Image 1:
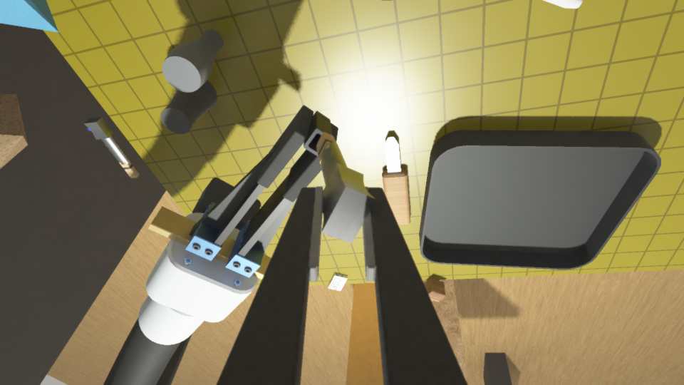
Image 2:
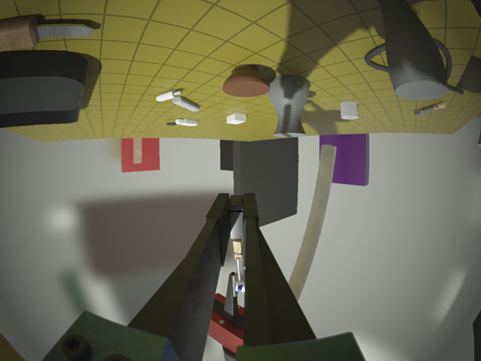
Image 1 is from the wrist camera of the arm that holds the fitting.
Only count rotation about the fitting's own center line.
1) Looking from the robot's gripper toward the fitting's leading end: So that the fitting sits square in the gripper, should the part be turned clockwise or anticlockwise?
Anticlockwise

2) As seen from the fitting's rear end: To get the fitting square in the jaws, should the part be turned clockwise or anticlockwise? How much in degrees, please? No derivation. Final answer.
26.7 deg anticlockwise

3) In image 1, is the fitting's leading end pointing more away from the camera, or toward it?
Away
